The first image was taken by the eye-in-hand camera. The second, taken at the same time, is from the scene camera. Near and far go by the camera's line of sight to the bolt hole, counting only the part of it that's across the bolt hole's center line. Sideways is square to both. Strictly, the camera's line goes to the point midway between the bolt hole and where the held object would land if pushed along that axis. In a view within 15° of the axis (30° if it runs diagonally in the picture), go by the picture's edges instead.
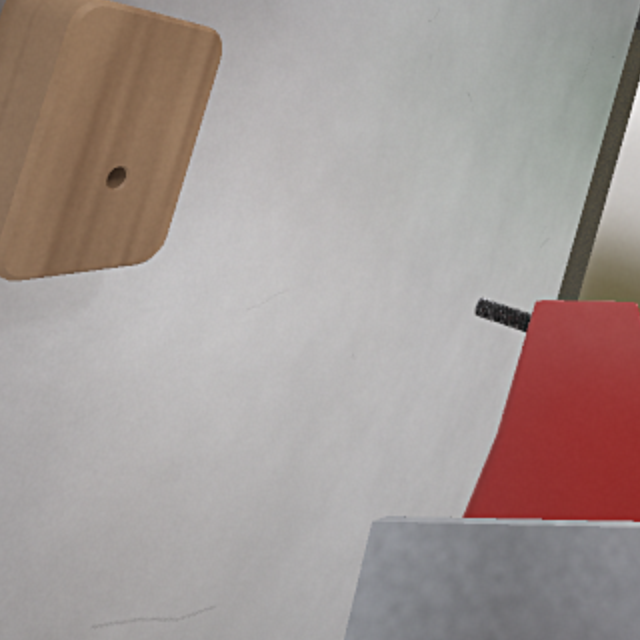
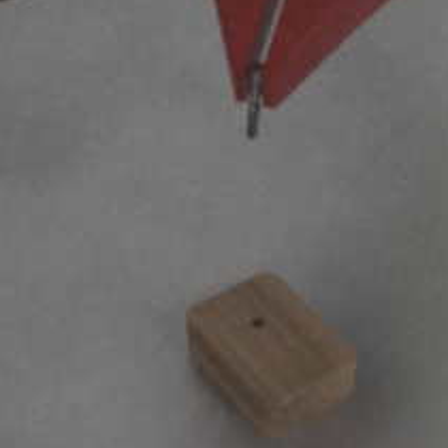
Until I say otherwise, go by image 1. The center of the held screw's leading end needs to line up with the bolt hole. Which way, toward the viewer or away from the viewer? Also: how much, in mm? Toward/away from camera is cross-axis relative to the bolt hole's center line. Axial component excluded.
toward, 2 mm

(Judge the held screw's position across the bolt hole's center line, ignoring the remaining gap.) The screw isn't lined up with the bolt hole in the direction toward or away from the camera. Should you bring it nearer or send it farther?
Nearer

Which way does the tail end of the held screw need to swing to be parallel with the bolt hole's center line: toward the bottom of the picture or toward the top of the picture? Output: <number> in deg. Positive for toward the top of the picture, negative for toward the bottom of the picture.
-1

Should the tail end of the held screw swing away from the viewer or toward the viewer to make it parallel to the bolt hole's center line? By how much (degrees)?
away, 4 deg

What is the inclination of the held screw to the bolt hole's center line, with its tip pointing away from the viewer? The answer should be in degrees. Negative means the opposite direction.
4
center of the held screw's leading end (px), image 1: x=479, y=306
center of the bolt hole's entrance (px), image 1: x=118, y=178
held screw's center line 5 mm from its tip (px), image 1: x=507, y=316
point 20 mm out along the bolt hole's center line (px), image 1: x=205, y=209
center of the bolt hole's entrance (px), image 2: x=256, y=322
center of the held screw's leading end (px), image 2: x=251, y=135
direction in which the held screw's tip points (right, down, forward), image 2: [-0.11, 0.69, 0.71]
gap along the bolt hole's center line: 73 mm
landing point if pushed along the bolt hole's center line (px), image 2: x=251, y=323
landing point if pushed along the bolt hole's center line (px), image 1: x=124, y=179
